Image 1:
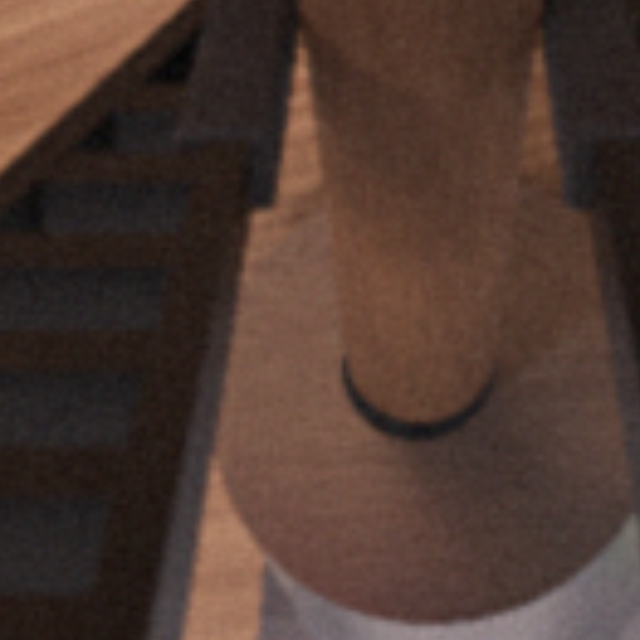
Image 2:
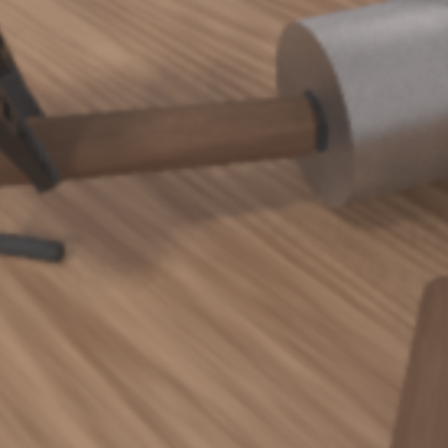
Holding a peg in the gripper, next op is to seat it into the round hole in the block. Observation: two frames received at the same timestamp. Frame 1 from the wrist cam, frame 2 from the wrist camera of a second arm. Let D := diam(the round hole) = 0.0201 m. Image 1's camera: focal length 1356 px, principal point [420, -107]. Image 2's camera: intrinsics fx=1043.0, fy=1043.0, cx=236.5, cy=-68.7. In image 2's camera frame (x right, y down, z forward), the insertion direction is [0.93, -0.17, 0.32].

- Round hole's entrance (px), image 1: [418, 363]
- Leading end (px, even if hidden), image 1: [420, 350]
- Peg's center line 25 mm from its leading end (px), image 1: [420, 277]
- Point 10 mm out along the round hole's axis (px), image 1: [409, 329]
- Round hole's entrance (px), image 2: [314, 121]
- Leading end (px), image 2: [310, 125]
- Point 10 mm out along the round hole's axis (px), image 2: [285, 128]
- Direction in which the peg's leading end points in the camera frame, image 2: [0.97, -0.04, 0.26]
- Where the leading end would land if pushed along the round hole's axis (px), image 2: [314, 124]
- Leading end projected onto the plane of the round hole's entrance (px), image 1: [421, 354]
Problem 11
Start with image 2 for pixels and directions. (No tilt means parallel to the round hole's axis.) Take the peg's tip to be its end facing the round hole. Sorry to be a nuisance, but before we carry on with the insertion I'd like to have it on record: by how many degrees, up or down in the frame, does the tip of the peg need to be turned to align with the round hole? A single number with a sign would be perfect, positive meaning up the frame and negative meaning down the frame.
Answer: +8°
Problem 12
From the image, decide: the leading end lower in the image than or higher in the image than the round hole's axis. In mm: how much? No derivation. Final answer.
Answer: Lower, 0.8 mm
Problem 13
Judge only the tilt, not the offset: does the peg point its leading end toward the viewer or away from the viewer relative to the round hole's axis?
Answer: Toward
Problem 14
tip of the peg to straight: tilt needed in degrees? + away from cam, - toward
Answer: +2°
